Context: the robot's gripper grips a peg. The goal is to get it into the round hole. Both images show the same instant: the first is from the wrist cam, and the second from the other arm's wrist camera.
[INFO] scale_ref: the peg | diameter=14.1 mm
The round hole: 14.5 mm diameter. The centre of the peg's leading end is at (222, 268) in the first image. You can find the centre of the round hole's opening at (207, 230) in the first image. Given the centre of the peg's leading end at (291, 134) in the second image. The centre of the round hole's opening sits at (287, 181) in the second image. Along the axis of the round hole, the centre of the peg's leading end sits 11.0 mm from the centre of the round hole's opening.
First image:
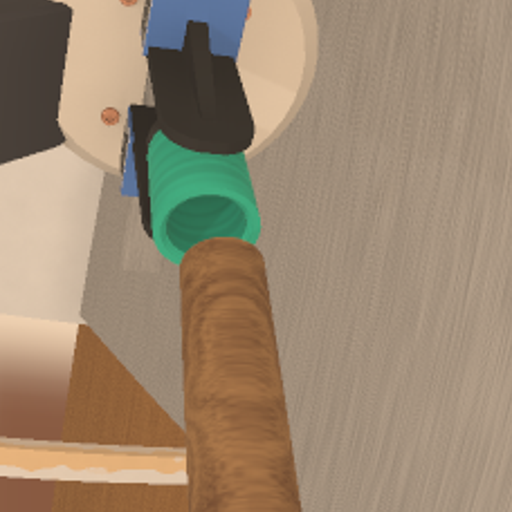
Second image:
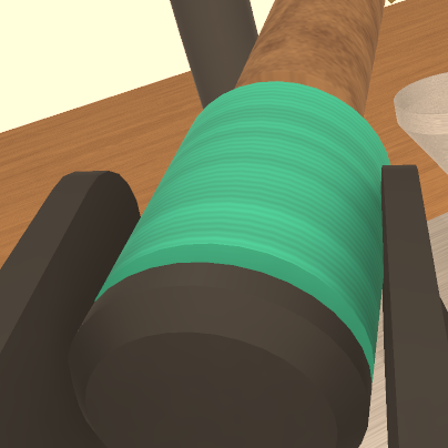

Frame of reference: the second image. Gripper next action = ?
Swing the peg's back end 3° away from the camera, pivoting on its tip. Shift the peg 1.0 mm right and 1.6 mm toward the camera. Then guide it straight in.
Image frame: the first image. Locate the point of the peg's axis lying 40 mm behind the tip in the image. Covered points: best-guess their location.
(242, 481)
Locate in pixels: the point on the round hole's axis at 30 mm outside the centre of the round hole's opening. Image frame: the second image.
(327, 52)
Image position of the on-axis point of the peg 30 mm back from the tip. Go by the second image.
(328, 15)
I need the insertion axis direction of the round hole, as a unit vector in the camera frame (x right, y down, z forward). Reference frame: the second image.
[-0.07, 0.63, -0.77]
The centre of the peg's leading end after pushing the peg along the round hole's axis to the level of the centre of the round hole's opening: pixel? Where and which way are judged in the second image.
(272, 190)
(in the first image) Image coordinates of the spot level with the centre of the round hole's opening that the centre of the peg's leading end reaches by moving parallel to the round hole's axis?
(214, 224)
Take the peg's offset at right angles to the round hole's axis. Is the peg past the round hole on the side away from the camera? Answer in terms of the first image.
No
